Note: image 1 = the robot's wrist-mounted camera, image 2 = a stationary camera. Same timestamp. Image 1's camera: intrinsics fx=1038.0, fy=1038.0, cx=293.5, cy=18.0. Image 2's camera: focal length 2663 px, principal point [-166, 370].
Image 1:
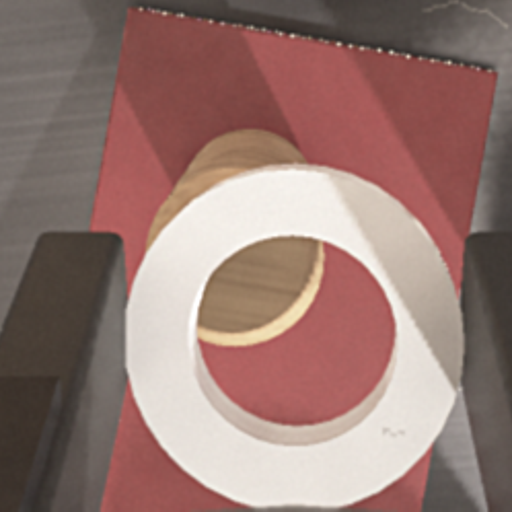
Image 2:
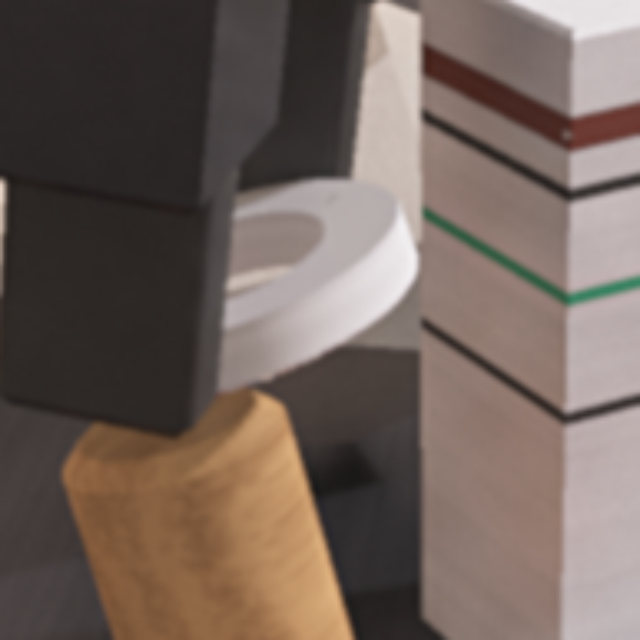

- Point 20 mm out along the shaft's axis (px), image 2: [92, 181]
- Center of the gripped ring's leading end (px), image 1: [295, 325]
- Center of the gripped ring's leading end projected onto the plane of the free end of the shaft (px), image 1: [295, 309]
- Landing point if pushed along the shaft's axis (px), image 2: [246, 382]
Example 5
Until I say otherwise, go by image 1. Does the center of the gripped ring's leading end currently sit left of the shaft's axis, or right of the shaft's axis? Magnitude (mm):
Right, 6.1 mm
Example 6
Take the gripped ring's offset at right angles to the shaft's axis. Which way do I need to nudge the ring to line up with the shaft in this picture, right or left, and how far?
Left, 6.1 mm
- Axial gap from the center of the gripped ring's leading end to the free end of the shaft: 5.3 mm
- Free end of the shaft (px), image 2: [166, 421]
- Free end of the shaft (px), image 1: [233, 261]
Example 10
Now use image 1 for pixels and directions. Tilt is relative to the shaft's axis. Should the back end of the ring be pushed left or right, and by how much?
Right, 3°
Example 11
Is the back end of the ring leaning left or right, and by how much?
Left, 3°
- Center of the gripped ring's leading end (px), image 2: [227, 319]
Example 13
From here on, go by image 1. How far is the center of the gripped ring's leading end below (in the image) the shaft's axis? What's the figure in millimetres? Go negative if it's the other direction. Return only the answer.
4.8
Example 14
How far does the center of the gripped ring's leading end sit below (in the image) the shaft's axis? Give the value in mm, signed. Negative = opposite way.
4.8
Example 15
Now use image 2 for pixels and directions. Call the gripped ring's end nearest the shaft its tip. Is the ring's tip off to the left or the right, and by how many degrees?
The right, 3°
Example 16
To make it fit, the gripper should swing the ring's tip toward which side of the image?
Left
